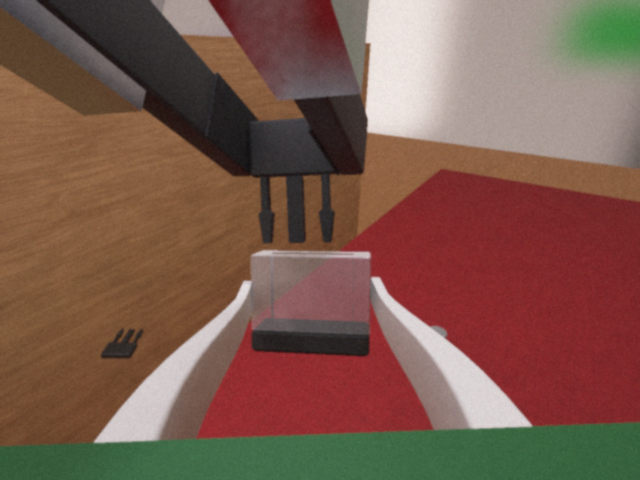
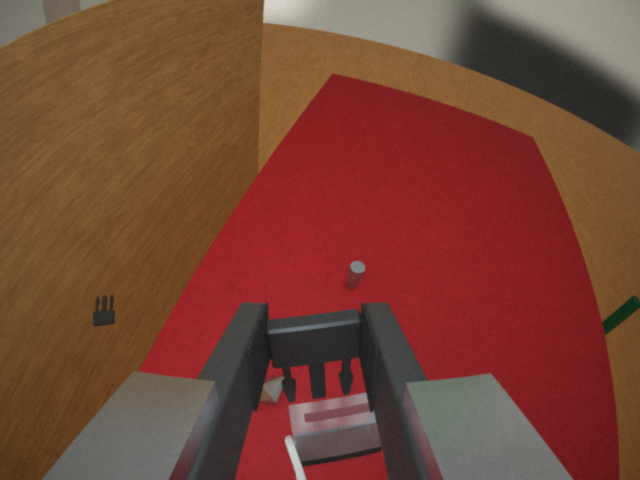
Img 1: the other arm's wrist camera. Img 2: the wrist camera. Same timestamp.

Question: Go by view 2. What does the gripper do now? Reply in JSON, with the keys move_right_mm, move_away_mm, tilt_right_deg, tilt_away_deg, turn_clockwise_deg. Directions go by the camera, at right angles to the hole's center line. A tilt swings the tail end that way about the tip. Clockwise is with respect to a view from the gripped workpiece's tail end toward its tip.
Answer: {"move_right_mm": 9.3, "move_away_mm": -7.6, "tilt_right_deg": 2, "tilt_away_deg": 2, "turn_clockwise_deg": -2}
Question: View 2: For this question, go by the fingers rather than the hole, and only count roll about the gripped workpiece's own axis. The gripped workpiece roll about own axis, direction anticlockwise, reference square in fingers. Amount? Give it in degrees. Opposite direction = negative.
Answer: 8
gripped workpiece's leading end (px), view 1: [297, 242]
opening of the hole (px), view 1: [312, 253]
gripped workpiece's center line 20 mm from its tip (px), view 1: [295, 192]
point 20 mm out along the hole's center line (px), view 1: [312, 200]
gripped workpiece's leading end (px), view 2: [318, 394]
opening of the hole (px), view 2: [339, 412]
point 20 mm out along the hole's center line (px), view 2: [340, 386]
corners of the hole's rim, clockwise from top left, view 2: [303, 413], [371, 401], [374, 410], [305, 422]
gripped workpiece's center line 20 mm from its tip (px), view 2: [316, 368]
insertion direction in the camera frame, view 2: [0.01, 0.88, 0.47]
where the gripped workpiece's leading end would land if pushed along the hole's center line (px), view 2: [318, 399]
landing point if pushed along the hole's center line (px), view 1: [297, 250]
